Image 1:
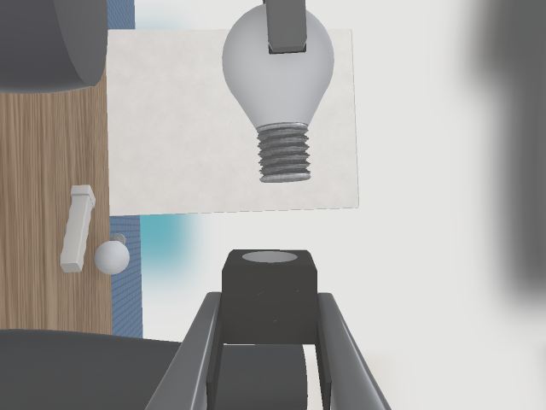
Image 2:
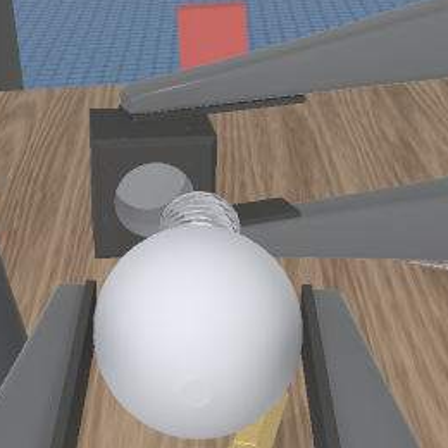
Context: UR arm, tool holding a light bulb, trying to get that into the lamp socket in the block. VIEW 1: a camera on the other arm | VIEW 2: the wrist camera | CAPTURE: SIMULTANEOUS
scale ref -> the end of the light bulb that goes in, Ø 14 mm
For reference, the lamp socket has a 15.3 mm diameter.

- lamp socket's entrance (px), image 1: (269,256)
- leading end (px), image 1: (285,180)
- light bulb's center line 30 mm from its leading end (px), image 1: (278,67)
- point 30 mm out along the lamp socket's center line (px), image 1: (270,147)
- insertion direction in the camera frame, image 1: [-0.01, 0.99, 0.10]
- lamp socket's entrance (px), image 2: (154,200)
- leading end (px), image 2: (199,225)
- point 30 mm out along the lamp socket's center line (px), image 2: (172,270)
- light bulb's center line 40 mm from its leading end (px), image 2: (197,365)
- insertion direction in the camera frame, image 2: [-0.11, -0.31, 0.95]
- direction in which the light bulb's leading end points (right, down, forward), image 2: [0.03, -0.37, 0.93]
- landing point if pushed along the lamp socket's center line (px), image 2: (184,180)
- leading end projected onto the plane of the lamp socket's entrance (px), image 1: (284,260)
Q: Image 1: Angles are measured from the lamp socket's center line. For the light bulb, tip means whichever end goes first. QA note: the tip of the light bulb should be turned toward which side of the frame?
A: Left
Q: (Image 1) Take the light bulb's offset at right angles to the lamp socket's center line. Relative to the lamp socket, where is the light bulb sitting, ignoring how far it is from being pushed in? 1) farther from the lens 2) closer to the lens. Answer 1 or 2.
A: 2
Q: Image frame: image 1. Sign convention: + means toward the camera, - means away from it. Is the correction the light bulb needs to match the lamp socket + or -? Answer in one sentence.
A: The correction is -.
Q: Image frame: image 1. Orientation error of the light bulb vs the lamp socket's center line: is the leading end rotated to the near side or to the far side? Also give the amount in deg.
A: near side, 8 degrees
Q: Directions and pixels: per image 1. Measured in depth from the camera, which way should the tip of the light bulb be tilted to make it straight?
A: Away from the camera
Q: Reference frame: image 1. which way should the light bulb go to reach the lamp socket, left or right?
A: left
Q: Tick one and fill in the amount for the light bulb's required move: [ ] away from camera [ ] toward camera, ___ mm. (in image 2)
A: Away from camera, 2.4 mm
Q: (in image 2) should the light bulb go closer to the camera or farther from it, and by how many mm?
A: farther from the camera, 2.4 mm
